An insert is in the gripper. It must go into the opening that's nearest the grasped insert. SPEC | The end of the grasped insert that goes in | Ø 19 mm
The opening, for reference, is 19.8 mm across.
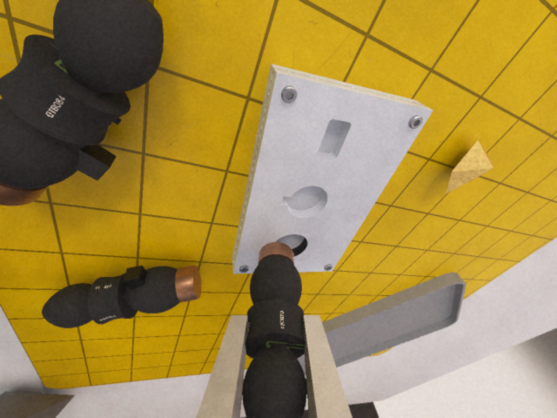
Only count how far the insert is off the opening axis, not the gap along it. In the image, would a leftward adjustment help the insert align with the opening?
No
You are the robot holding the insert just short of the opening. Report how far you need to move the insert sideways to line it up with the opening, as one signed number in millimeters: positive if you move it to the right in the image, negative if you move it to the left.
+8 mm
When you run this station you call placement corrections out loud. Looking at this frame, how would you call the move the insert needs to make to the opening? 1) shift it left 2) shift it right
2
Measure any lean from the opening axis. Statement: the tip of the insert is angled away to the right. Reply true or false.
true
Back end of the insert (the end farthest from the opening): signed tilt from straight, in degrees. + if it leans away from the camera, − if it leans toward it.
-8°
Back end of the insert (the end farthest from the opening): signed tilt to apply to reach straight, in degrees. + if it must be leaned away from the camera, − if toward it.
8°
